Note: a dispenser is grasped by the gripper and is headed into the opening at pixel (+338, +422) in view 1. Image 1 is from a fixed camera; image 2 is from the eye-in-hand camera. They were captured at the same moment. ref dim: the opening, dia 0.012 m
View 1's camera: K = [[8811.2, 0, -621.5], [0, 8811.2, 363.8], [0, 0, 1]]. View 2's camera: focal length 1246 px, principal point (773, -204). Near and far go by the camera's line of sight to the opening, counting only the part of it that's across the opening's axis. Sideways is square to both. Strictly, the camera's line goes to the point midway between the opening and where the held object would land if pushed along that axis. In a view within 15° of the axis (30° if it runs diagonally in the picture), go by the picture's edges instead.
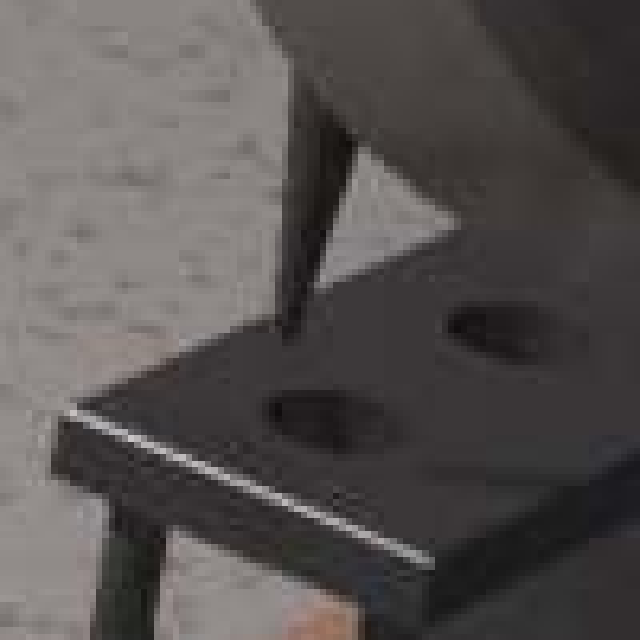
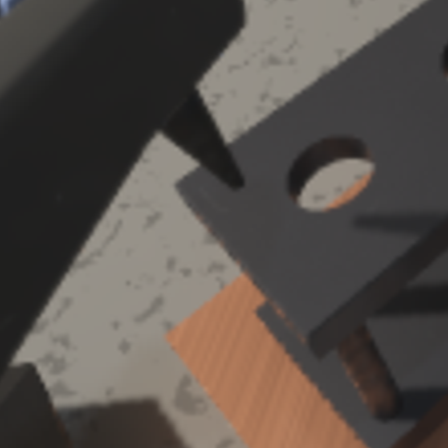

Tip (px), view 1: (284, 336)
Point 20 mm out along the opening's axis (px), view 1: (378, 188)
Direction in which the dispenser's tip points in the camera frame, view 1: [-0.11, 0.84, 0.52]
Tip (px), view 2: (237, 183)
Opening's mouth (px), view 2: (330, 171)
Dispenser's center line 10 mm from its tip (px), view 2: (209, 148)
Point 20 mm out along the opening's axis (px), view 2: (288, 86)
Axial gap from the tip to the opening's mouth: 10.6 mm
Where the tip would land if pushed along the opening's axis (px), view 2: (262, 226)
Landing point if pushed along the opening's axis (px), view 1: (263, 460)
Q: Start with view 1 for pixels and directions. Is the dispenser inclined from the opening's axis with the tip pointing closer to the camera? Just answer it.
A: No
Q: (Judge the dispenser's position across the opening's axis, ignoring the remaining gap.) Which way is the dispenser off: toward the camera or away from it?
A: Toward the camera, 9.6 mm.
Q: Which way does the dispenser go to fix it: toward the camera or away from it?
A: Away from the camera, 9.6 mm.
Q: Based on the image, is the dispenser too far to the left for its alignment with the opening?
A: Yes
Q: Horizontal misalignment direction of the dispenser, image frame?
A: left
